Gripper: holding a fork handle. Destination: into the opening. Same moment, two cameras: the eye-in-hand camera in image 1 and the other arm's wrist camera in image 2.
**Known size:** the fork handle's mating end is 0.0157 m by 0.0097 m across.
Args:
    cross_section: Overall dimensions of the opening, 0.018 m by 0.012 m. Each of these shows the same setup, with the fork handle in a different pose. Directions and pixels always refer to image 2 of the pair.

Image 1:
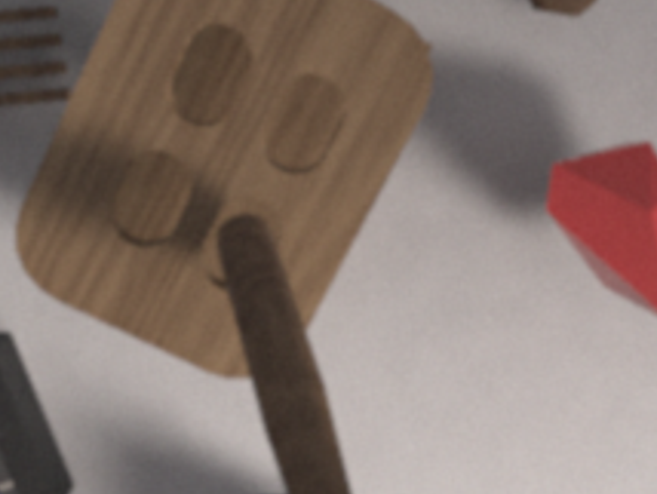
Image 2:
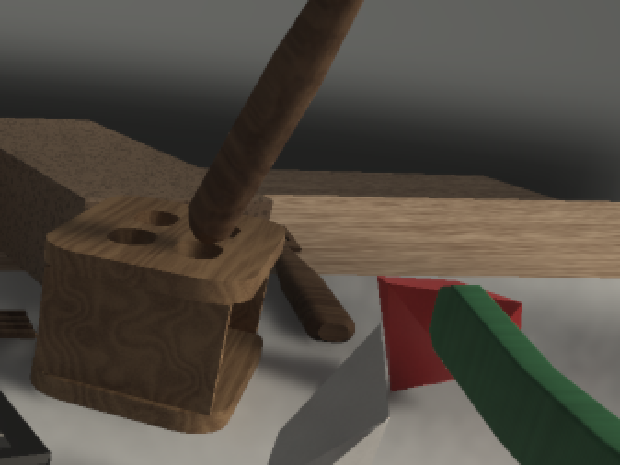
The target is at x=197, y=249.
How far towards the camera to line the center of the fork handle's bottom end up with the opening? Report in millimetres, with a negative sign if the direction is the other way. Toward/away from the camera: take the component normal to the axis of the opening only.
1.7
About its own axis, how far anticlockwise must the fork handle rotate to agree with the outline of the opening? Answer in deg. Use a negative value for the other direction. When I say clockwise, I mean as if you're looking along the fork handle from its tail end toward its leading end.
-36
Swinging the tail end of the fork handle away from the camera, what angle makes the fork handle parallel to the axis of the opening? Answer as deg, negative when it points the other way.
14

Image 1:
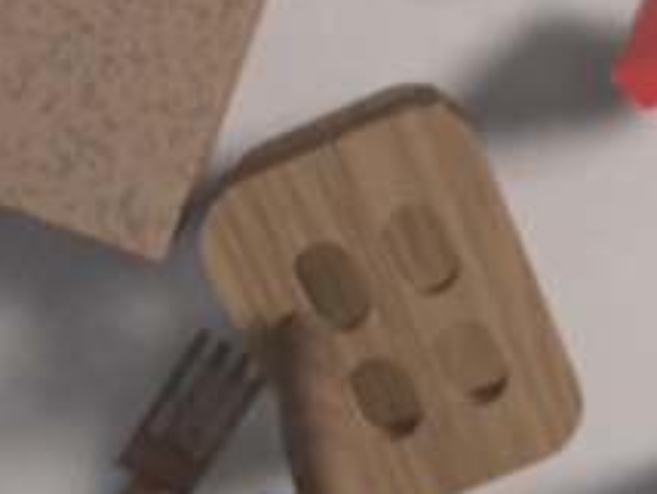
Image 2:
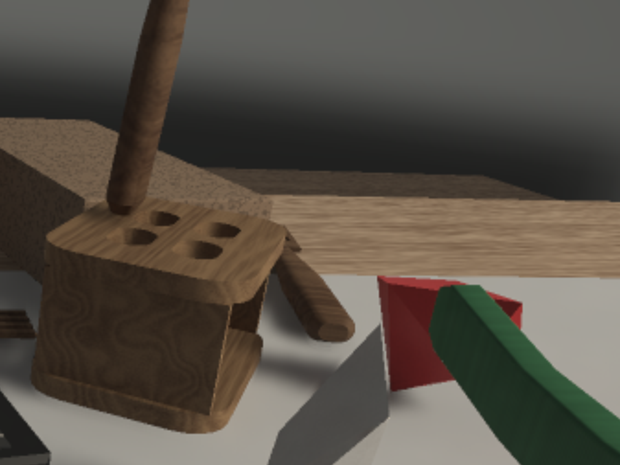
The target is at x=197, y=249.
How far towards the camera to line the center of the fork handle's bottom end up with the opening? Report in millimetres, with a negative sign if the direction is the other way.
22.8
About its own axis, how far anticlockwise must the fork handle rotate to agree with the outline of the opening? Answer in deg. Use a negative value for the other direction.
0
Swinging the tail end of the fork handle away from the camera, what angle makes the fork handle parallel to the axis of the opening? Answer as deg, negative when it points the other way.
3

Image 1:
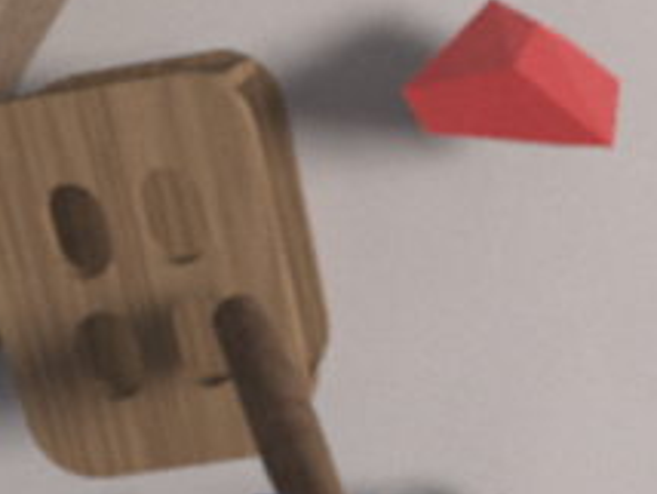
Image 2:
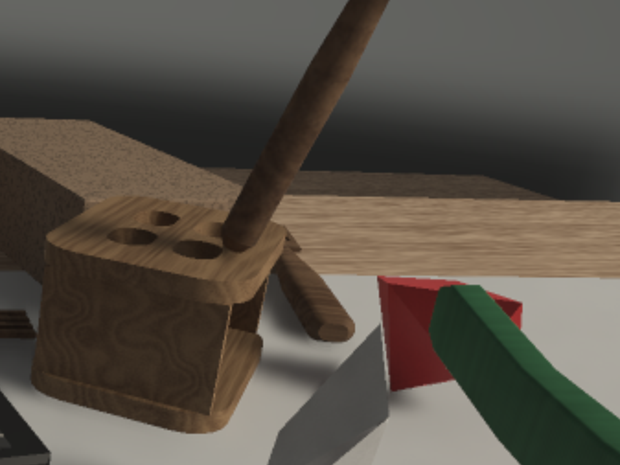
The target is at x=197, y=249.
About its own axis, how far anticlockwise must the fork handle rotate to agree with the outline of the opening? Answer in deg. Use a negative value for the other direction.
-4
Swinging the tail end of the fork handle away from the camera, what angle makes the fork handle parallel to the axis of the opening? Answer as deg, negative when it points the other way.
9
